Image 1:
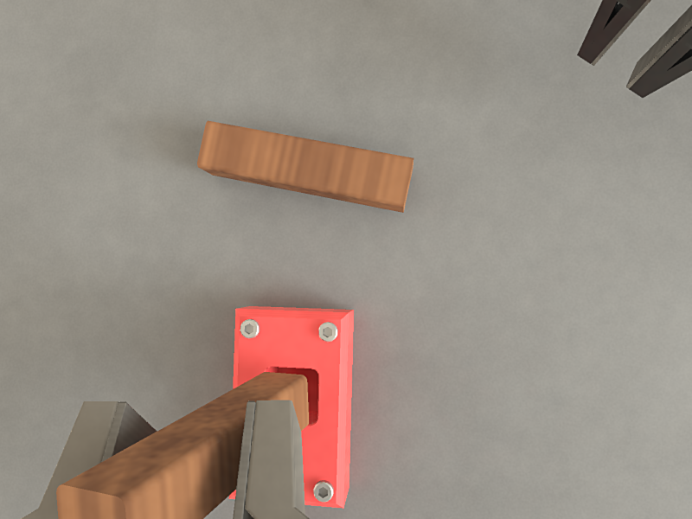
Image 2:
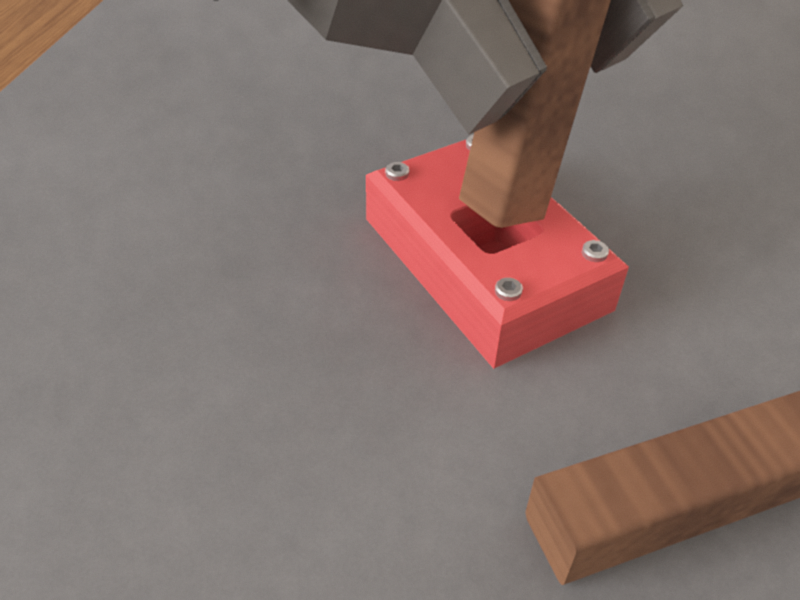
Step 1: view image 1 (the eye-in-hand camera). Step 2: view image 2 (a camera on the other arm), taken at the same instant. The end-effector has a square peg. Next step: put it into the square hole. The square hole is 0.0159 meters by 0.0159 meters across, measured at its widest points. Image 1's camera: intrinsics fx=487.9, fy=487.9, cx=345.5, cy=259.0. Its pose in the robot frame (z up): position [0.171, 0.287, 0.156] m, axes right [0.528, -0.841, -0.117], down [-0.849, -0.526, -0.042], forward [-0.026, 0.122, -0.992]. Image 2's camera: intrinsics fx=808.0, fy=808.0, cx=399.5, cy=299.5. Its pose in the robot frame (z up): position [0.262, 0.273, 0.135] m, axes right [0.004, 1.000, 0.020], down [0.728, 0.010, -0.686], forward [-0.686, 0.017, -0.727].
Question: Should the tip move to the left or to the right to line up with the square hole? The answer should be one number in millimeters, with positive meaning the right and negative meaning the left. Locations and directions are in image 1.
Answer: 1

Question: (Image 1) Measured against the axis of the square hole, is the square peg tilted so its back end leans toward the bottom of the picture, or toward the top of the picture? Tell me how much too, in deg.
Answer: 6 degrees down

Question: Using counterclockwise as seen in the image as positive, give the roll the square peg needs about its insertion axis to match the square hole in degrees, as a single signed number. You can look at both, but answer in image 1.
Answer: -2

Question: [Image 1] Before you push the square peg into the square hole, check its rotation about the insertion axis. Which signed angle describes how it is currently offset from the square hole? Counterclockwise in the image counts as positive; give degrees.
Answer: +2°

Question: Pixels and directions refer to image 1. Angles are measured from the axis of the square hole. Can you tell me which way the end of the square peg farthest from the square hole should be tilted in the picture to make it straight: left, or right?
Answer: Right

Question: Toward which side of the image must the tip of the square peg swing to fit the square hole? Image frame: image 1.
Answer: Left

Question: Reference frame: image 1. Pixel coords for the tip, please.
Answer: (284, 399)

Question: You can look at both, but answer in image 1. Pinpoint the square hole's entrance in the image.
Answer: (290, 395)

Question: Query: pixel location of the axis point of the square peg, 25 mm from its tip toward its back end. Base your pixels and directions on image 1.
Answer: (233, 435)

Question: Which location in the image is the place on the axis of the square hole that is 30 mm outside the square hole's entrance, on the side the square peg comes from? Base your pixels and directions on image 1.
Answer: (260, 426)

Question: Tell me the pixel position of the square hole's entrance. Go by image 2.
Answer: (496, 222)

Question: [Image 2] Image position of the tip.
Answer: (501, 207)

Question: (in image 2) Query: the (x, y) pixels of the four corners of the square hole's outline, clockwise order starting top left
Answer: (447, 213), (504, 191), (546, 231), (487, 255)

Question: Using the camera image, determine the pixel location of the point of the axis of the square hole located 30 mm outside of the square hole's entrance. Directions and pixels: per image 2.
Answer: (512, 107)

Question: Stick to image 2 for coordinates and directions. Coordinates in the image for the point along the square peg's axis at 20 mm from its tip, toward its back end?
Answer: (524, 122)

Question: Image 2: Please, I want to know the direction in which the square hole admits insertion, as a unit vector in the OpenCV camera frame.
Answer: [-0.02, 0.69, 0.73]

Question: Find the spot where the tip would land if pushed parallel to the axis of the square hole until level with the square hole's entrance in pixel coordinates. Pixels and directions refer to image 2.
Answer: (499, 220)

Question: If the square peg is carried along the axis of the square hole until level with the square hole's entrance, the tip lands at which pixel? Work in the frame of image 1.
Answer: (287, 395)
